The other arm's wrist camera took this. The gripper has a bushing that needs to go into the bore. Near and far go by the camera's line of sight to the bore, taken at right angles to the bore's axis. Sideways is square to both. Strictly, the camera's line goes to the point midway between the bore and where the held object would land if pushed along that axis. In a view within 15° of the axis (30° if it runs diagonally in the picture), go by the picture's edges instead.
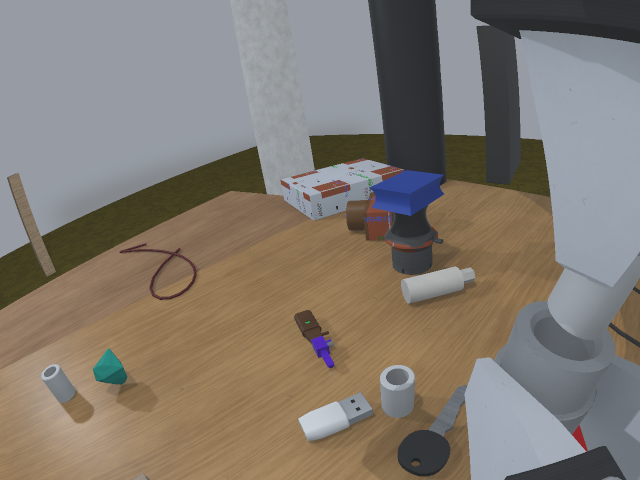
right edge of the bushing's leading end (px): x=602, y=331
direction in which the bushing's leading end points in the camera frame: [-0.09, 0.83, 0.55]

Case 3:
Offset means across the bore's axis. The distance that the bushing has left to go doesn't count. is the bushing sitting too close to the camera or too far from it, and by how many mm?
too far from the camera, 1.7 mm

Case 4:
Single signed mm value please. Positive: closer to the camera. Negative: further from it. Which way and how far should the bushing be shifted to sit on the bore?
1.7

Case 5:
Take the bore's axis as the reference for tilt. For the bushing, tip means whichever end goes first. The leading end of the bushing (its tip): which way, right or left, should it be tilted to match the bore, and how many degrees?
Right, 10.0°

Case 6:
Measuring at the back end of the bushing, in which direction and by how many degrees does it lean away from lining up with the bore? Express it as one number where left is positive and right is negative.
-10.0°
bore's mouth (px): x=567, y=332
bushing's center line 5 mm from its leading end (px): x=587, y=296
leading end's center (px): x=576, y=314

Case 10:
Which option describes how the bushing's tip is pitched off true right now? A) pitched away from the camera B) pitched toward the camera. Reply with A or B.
A

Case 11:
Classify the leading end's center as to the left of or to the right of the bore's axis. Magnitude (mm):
right, 0.2 mm
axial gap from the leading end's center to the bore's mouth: 4.0 mm
